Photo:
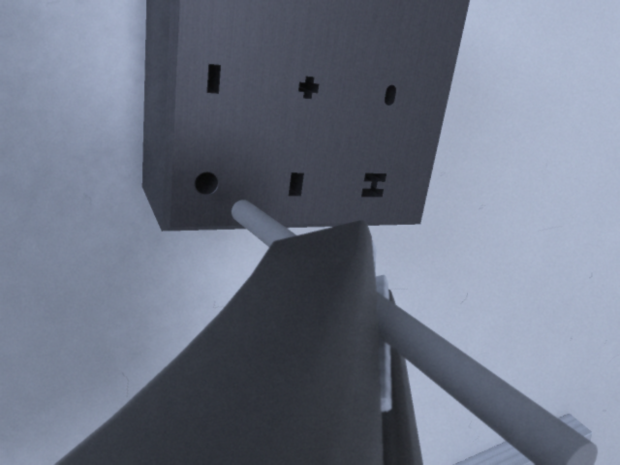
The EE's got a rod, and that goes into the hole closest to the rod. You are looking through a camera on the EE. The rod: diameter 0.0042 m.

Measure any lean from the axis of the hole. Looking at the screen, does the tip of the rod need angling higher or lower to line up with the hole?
Higher
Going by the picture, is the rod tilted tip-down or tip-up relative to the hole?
tip-down
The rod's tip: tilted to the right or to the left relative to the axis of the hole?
Left
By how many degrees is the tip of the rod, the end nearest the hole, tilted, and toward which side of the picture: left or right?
5.3° to the left
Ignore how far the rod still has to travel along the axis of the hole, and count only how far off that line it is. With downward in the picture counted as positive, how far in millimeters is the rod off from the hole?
+2 mm
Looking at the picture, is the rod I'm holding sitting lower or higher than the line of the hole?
lower
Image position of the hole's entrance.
(206, 183)
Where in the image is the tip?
(242, 210)
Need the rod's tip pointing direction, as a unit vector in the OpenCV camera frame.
[-0.48, -0.32, 0.82]
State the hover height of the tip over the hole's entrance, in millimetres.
13 mm
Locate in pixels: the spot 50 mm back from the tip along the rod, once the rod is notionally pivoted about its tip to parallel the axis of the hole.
(378, 371)
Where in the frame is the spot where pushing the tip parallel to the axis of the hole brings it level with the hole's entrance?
(224, 189)
